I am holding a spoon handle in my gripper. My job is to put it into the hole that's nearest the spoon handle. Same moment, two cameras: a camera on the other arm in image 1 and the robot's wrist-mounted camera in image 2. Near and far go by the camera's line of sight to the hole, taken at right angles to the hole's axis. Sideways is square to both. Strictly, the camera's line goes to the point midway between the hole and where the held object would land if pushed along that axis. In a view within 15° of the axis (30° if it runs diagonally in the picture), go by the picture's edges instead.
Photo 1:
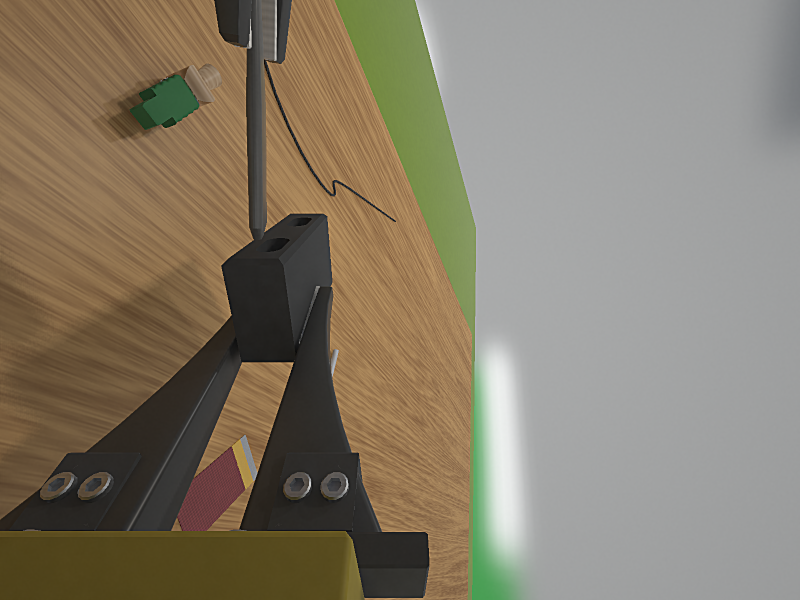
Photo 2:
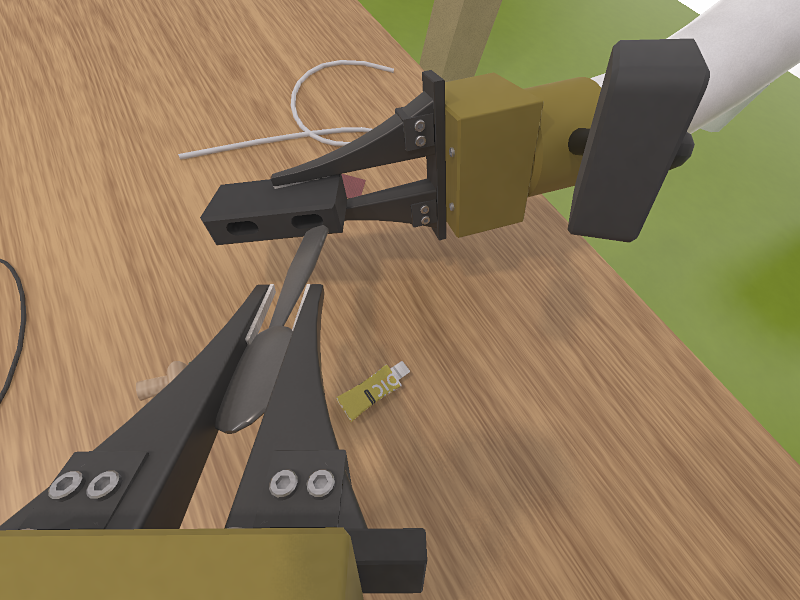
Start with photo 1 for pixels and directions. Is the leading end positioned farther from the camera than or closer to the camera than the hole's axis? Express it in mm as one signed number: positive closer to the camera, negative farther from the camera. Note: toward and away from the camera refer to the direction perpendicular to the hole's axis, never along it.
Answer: +5.2
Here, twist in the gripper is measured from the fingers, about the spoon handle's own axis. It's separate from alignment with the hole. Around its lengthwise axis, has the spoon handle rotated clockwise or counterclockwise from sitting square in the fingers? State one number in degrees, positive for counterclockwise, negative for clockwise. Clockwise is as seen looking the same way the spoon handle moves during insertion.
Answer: +18
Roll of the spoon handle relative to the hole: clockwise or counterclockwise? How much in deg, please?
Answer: 12° counterclockwise
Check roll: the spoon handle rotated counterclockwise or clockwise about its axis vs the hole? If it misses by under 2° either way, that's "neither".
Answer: counterclockwise
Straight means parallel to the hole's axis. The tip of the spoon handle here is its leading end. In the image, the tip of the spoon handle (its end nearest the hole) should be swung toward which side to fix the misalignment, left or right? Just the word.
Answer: right
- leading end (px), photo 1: (258, 236)
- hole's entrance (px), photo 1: (273, 244)
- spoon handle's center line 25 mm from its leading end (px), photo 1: (257, 153)
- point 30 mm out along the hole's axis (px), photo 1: (259, 149)
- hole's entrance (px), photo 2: (307, 221)
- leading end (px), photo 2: (318, 228)
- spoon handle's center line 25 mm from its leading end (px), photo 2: (307, 254)
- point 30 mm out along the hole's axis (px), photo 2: (297, 258)
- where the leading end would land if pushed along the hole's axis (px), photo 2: (319, 223)
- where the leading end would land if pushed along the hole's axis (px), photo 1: (260, 250)
